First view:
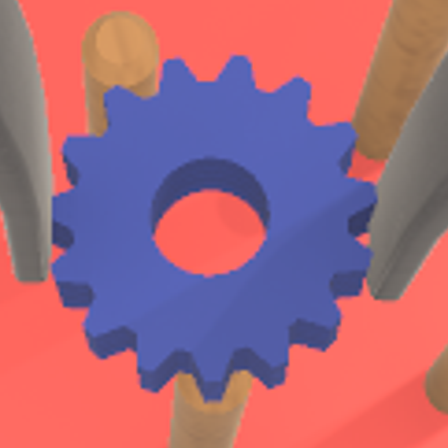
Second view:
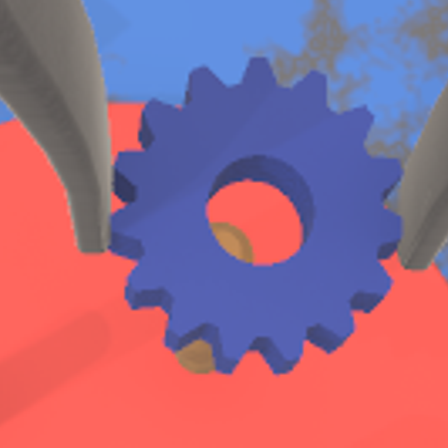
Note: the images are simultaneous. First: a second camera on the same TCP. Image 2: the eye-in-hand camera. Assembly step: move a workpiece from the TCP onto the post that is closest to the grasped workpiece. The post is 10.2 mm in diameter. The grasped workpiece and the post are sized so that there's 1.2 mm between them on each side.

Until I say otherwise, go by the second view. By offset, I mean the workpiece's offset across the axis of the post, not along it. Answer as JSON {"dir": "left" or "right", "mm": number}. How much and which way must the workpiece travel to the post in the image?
{"dir": "left", "mm": 3}
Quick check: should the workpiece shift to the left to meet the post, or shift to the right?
It should shift to the left.
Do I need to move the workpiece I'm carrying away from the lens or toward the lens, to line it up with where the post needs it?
I need to move it away from the lens.
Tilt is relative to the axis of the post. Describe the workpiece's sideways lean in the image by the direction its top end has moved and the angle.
Right, 4°
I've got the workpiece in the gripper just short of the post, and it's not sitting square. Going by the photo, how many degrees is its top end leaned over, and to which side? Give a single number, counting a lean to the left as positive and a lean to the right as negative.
-4°
